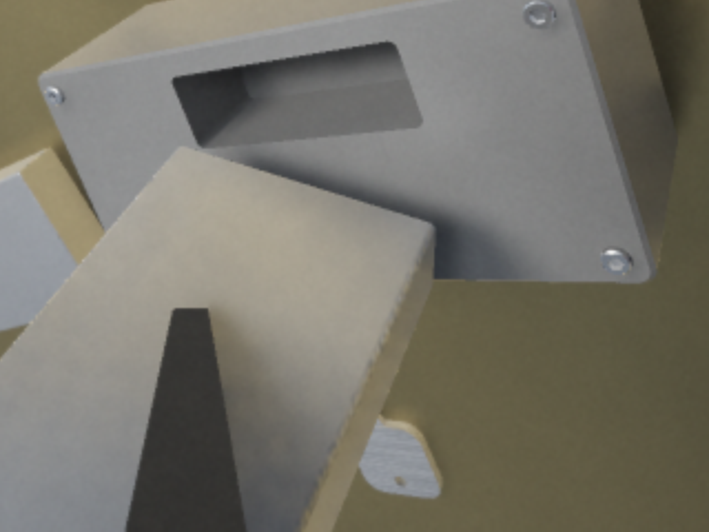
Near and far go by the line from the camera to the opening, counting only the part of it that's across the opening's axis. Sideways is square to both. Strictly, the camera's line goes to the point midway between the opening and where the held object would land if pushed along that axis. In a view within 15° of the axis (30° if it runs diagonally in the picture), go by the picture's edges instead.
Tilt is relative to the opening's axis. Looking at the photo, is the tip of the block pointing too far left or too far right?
It's pointing too far left.
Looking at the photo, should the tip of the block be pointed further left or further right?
It should be pointed further right.
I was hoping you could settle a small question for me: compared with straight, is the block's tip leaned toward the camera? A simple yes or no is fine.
Yes
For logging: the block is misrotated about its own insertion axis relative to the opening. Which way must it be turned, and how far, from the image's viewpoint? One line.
counterclockwise 23 degrees
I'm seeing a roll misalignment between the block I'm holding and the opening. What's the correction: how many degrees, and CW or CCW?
23° CCW
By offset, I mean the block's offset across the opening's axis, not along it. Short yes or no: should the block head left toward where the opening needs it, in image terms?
Yes
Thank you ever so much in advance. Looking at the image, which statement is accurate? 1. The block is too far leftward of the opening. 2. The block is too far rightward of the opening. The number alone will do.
2
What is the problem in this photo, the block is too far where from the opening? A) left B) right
B
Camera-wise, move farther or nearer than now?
Nearer
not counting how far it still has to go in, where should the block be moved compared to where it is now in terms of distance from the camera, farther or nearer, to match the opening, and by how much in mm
nearer, 9.2 mm
